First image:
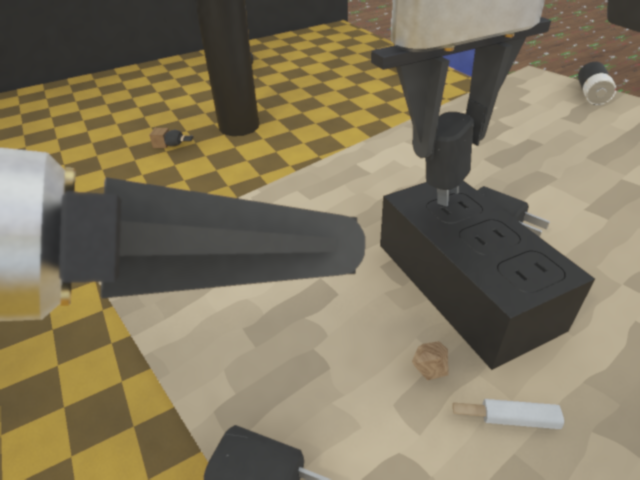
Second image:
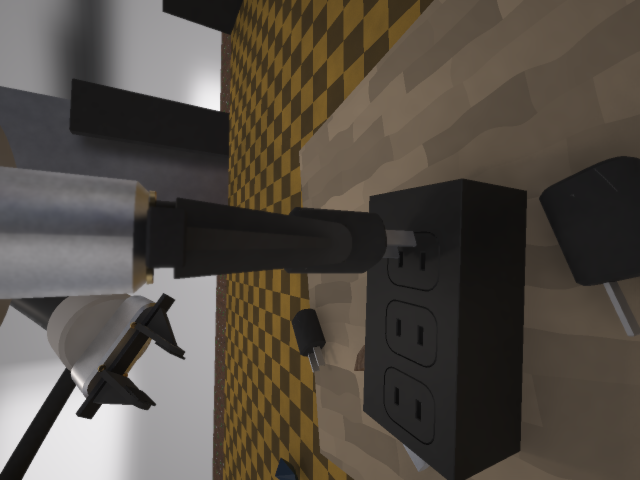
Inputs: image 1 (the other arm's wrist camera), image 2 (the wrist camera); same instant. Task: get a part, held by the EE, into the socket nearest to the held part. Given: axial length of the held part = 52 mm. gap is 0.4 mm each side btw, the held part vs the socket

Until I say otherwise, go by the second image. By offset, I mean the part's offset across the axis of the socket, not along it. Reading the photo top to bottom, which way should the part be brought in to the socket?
Toward the bottom
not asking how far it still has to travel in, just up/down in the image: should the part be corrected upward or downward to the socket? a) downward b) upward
a
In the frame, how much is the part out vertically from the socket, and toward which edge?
6.3 mm, toward the top edge
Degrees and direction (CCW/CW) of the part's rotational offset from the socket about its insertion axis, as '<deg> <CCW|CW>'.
24.8 CCW
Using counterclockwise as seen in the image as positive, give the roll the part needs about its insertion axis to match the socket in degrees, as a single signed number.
-24.8
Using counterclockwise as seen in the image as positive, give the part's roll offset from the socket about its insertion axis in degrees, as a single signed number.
24.8
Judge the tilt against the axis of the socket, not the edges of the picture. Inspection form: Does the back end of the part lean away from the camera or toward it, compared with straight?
The back end leans 9.2° away from the camera.
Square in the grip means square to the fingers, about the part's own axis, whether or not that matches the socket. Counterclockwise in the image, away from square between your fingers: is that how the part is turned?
Yes
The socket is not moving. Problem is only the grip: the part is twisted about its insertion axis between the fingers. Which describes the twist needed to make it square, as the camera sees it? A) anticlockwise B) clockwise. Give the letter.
B
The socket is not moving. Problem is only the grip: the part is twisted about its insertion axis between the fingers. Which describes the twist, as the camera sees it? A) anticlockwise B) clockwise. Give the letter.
A
